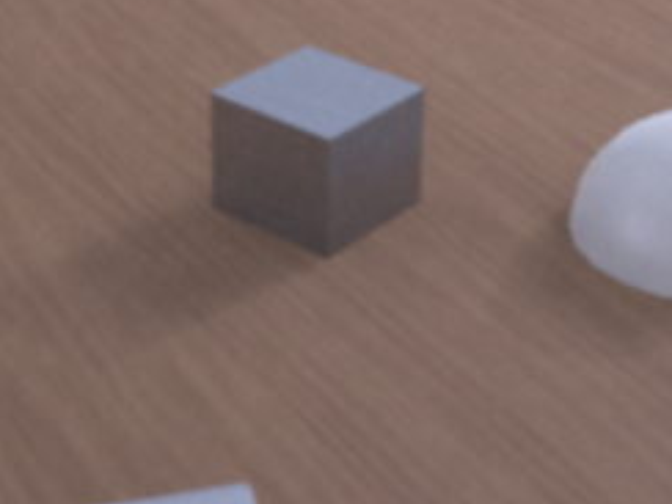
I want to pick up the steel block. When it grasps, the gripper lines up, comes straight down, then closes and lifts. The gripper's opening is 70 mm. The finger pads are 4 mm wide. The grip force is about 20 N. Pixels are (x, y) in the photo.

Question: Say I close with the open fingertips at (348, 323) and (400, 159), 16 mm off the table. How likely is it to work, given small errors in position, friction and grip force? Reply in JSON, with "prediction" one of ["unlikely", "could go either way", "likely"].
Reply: {"prediction": "unlikely"}
